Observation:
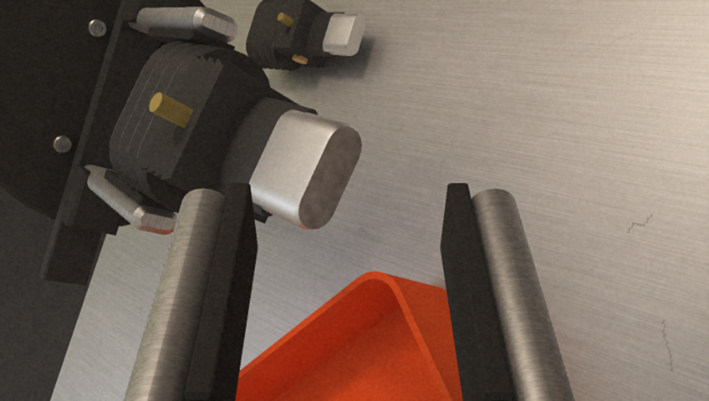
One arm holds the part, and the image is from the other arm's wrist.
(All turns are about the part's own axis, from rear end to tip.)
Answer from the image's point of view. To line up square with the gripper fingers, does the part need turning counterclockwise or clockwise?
counterclockwise
